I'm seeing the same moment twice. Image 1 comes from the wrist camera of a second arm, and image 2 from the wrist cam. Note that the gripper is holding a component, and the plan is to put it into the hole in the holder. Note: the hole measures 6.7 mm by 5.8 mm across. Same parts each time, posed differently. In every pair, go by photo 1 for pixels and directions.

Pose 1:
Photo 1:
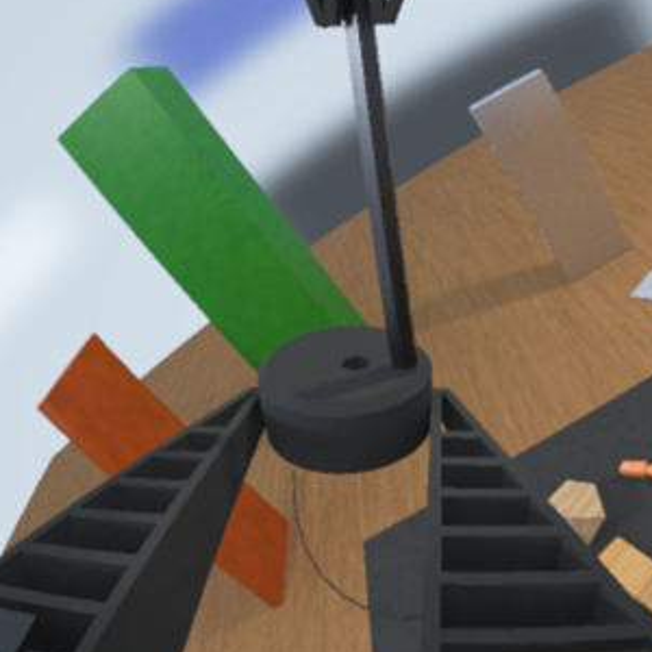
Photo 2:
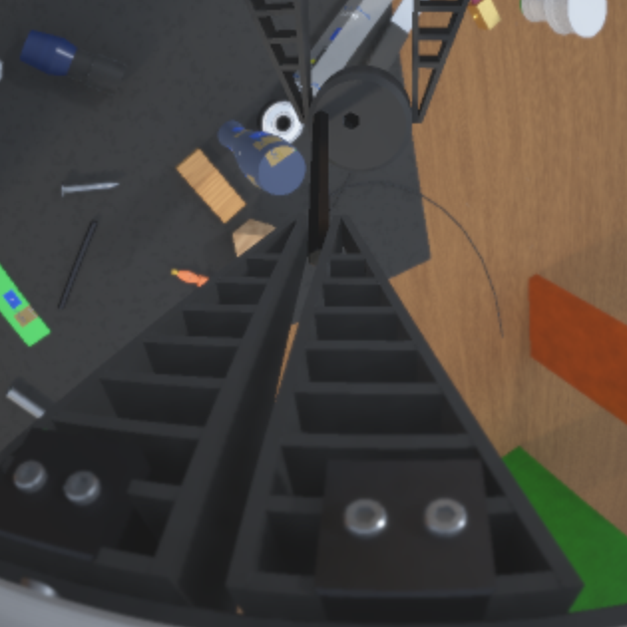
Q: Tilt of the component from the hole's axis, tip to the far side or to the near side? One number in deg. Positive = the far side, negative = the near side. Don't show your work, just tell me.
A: -8.0
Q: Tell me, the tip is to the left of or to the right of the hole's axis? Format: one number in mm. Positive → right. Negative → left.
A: 10.2

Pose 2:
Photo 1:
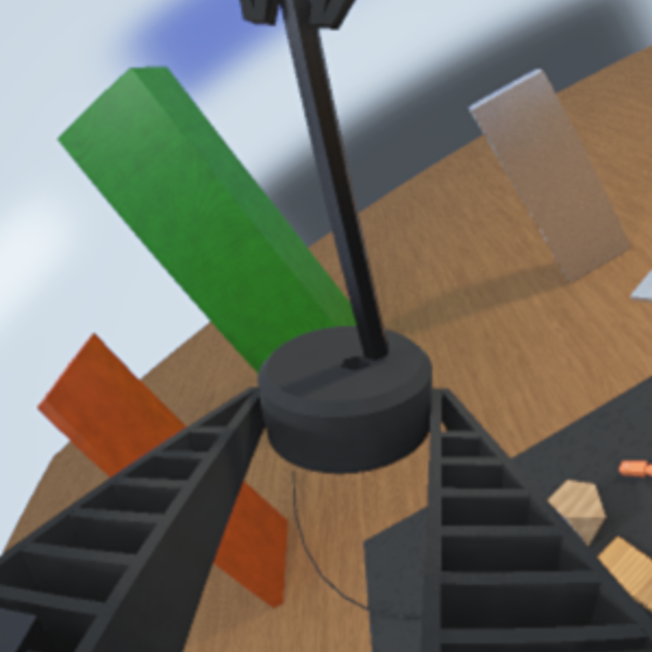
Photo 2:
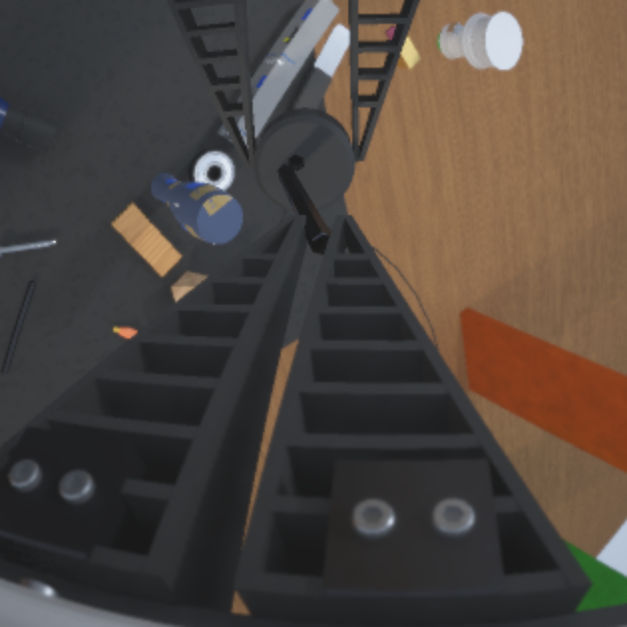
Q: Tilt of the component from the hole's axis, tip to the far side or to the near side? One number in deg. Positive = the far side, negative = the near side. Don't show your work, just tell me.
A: 3.3
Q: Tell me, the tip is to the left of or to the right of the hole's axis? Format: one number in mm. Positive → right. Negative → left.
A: 4.6

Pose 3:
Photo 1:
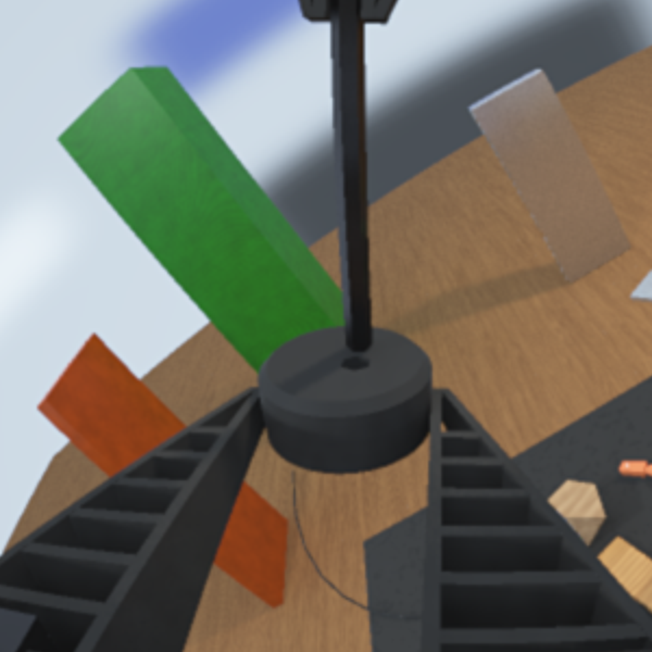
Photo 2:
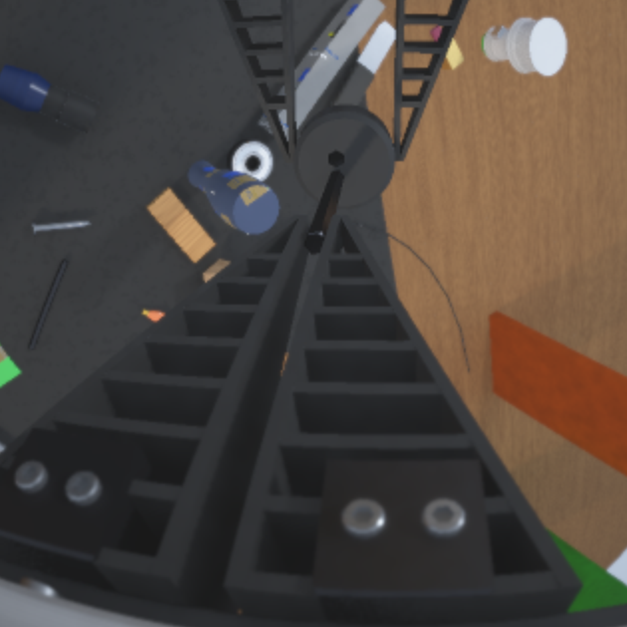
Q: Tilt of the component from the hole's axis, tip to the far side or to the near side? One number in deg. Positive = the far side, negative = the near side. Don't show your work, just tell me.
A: 7.9
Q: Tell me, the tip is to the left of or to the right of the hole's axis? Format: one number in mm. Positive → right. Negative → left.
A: 1.0

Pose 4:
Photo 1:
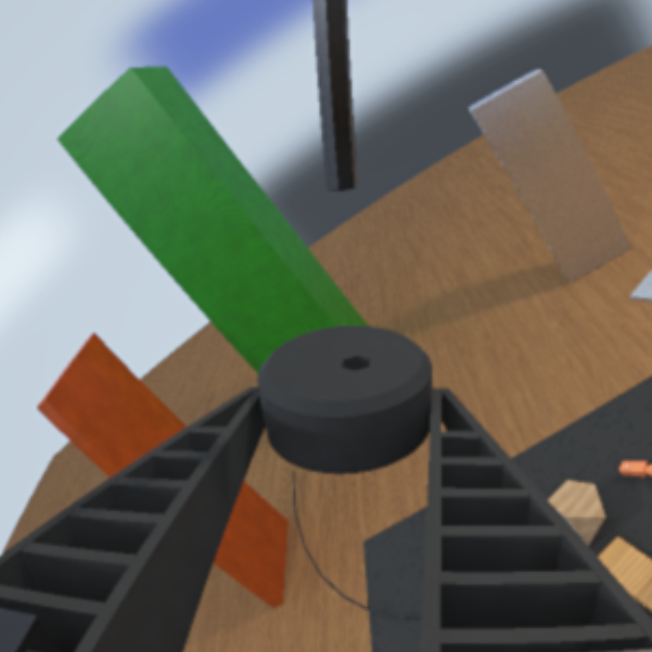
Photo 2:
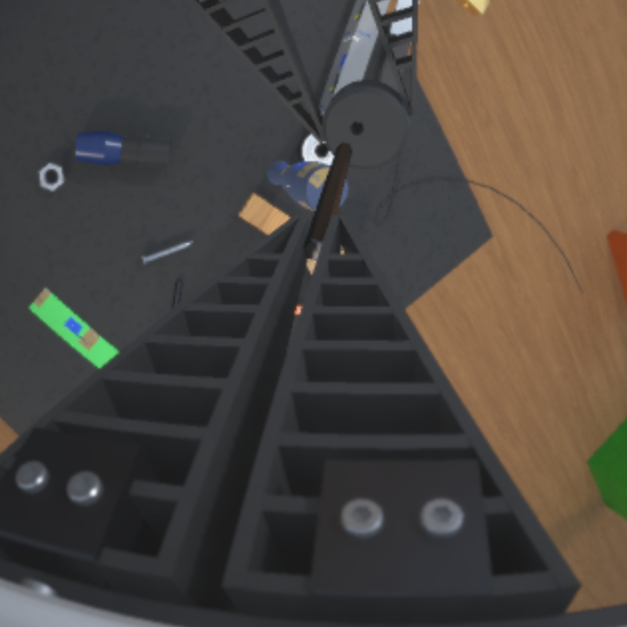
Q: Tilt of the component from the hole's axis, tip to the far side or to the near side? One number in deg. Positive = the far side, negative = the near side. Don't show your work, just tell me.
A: 1.9
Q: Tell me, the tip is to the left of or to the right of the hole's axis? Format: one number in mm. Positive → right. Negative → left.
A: -0.8

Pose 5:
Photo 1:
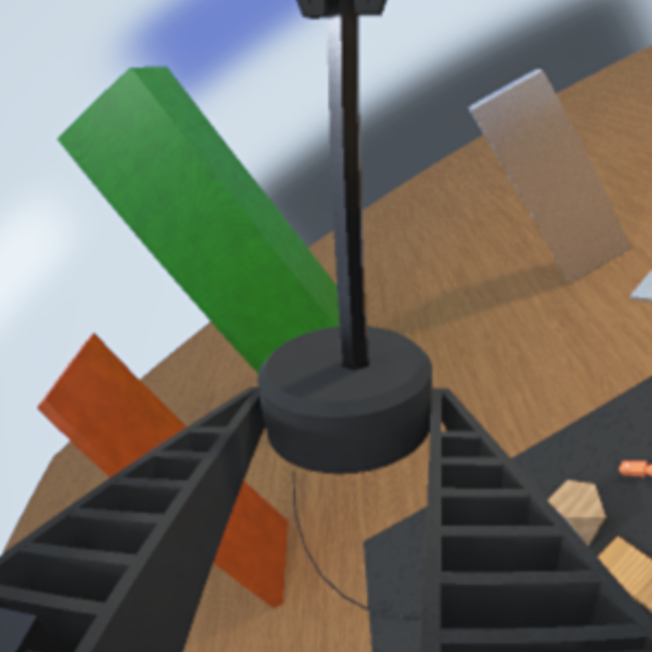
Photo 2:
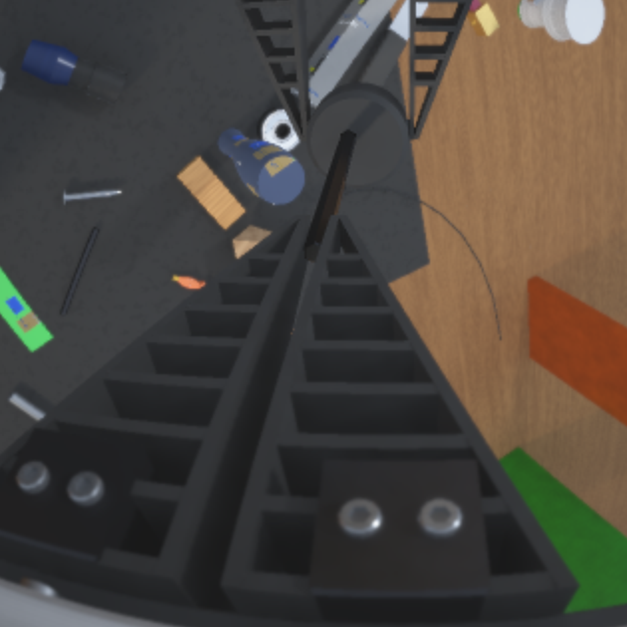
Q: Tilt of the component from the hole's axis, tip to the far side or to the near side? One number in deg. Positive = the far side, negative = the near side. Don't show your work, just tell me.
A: 0.0
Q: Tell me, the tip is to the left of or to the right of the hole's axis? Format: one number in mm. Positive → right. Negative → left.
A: 0.0

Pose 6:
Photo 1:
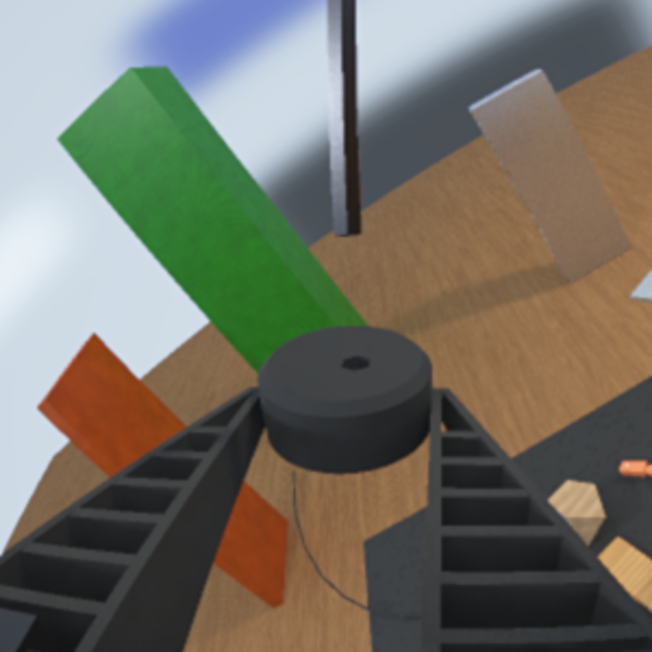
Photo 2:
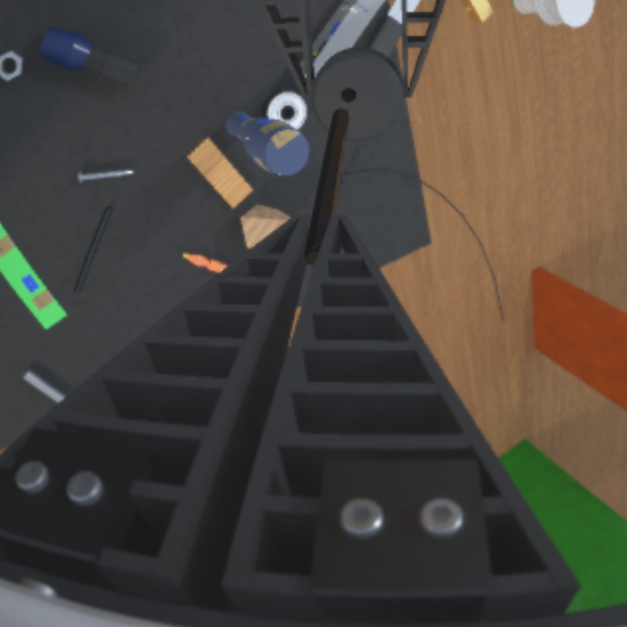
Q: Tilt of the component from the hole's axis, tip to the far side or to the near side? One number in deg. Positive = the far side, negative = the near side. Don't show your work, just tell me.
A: -8.0
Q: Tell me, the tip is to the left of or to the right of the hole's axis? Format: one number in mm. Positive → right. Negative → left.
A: -0.1
